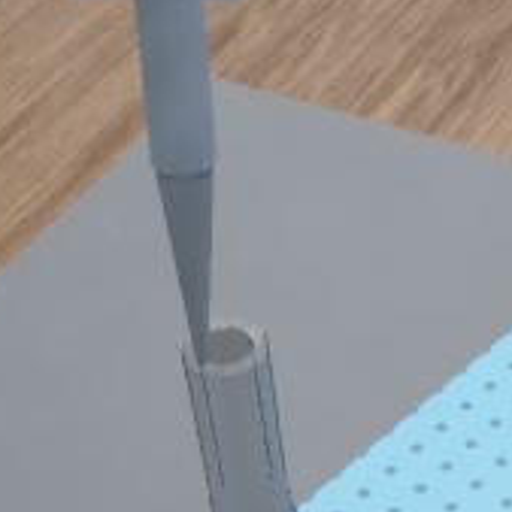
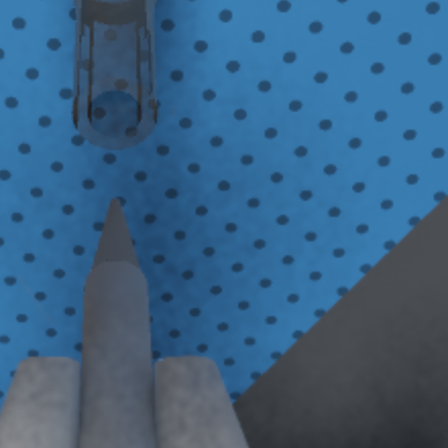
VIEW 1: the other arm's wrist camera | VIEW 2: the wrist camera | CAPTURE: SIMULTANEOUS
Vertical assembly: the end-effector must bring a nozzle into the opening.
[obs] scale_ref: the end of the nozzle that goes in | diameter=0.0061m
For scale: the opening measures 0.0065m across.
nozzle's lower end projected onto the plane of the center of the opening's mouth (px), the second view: (115, 176)
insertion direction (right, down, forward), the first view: [0.01, 0.69, 0.72]
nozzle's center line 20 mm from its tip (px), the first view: (187, 196)
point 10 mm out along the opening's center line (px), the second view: (114, 160)
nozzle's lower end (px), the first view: (202, 363)
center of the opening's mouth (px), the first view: (224, 346)
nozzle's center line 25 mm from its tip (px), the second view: (116, 292)
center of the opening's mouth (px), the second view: (114, 113)
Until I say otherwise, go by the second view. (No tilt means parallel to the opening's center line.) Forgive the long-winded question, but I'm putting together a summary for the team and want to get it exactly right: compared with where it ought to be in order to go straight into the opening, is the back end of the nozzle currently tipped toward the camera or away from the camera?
Toward
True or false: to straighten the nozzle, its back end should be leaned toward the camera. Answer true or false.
false
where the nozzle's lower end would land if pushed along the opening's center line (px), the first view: (209, 399)
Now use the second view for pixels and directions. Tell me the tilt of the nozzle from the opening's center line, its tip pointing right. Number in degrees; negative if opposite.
0
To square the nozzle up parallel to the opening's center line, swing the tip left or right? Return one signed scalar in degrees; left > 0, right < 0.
0
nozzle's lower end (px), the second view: (115, 202)
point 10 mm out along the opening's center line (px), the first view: (213, 280)
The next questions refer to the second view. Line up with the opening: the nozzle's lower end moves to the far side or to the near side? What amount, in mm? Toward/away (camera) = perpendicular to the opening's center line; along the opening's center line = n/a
9.1 mm to the near side
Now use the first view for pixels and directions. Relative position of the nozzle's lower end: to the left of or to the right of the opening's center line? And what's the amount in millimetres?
2.9 mm left
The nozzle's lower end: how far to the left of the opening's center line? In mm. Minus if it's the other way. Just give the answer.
+2.9
